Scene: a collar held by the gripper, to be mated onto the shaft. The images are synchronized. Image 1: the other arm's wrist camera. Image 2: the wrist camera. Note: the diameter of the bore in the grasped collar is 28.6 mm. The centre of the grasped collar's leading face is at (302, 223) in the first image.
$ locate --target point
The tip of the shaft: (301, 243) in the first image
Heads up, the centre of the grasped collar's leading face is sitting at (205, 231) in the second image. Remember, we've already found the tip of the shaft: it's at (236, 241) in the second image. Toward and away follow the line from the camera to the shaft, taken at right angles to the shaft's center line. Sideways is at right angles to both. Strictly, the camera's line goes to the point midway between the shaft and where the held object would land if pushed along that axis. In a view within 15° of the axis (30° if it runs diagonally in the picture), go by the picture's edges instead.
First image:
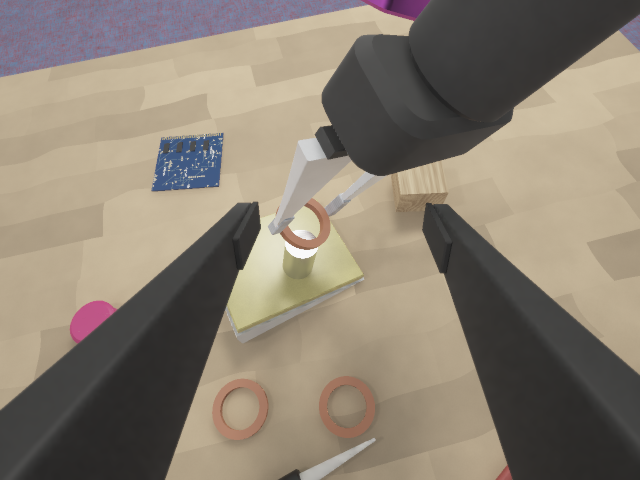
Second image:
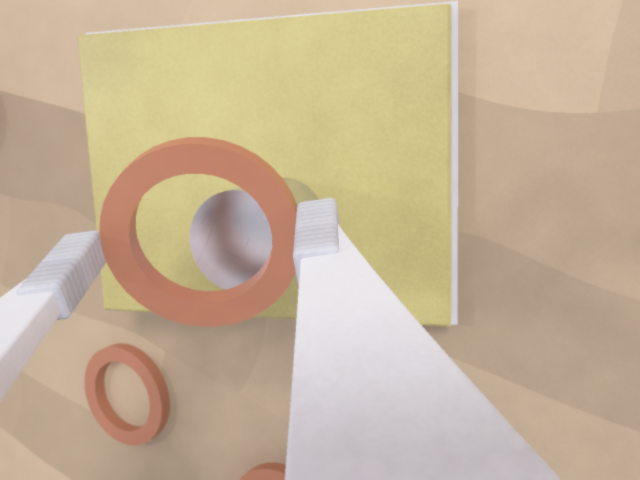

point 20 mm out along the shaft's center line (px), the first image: (304, 228)
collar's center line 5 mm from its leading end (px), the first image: (305, 220)
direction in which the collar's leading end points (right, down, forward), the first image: [-0.47, 0.37, 0.80]
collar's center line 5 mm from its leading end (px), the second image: (200, 241)
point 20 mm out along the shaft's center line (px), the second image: (199, 259)
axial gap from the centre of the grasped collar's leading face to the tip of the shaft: 1.84 cm
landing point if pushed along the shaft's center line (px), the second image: (239, 218)
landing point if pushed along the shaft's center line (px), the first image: (299, 237)

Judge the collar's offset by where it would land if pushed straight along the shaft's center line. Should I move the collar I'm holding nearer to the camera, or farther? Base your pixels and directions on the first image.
I should move it nearer.

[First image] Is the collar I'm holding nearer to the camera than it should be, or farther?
It's farther than it should be.

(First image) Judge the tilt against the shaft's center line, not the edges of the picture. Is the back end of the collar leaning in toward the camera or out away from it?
toward

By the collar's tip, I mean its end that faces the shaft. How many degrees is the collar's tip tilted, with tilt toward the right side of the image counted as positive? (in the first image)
-20°

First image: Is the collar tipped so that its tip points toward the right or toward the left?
Its tip points toward the left.

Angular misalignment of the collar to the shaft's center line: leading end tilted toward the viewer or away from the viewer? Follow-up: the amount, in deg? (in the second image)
8 degrees away
